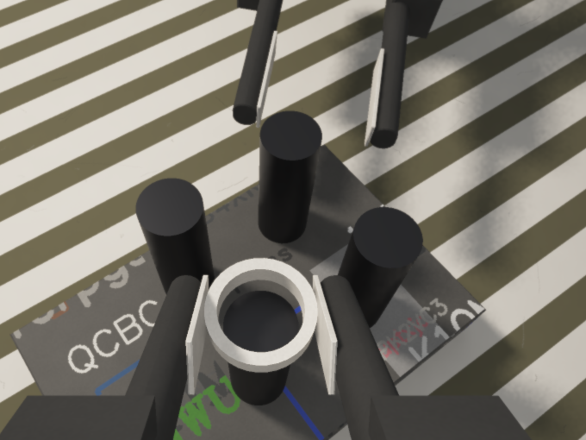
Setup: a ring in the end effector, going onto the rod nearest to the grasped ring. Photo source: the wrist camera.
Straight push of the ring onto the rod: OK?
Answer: Yes. It's lined up and straight, so guide it straight on.

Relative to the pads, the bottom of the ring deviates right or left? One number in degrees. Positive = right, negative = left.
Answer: 0
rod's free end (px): (260, 325)
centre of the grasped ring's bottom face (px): (260, 318)
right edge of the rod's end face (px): (298, 327)
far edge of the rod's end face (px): (262, 290)
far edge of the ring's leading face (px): (263, 269)
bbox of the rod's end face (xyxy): [223, 290, 298, 363]
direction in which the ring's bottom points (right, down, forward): [0.00, 0.47, 0.88]
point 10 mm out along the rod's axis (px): (261, 312)
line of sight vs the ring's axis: 20 deg
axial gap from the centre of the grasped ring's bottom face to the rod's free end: 5.6 mm
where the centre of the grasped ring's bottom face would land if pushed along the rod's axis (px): (260, 325)
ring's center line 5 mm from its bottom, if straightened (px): (261, 311)
